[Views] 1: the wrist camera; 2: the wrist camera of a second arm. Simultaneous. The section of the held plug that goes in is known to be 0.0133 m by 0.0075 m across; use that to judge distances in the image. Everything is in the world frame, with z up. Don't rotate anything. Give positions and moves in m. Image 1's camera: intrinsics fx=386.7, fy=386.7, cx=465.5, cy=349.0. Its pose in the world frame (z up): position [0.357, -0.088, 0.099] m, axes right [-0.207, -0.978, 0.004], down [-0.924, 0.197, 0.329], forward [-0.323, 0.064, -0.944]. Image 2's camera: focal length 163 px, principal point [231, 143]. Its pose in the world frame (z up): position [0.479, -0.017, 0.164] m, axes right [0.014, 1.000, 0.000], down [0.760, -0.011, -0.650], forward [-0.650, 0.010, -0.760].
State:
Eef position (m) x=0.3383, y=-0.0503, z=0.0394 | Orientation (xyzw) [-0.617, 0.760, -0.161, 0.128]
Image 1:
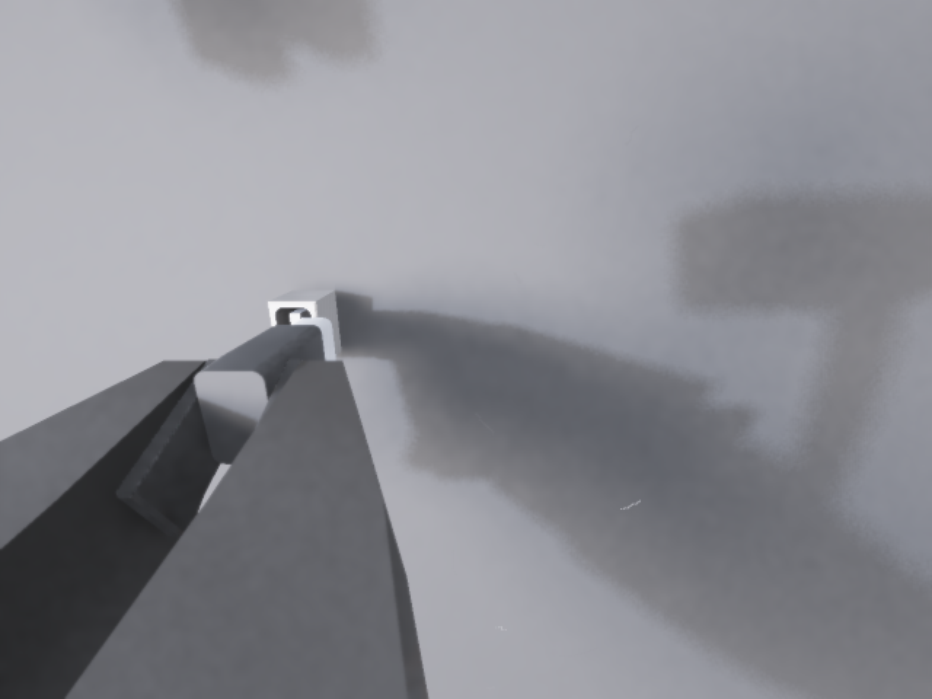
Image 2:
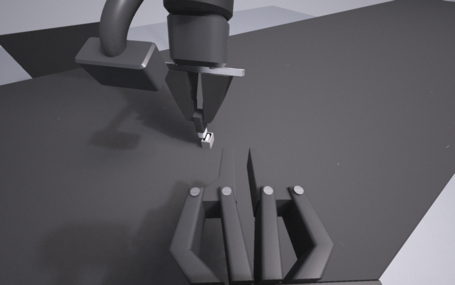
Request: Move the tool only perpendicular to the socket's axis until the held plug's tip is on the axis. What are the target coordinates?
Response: x=0.3409, y=-0.0452, z=0.0394
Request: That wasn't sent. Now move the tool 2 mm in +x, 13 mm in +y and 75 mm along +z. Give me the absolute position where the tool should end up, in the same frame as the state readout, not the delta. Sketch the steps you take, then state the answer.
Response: Now at x=0.3383, y=-0.0503, z=0.0394
Move by x=0.0020, y=0.0130, z=0.0750
x: 0.3383 + 0.0020 = 0.3403
y: -0.0503 + 0.0130 = -0.0373
z: 0.0394 + 0.0750 = 0.1144
So: x=0.3403, y=-0.0373, z=0.1144
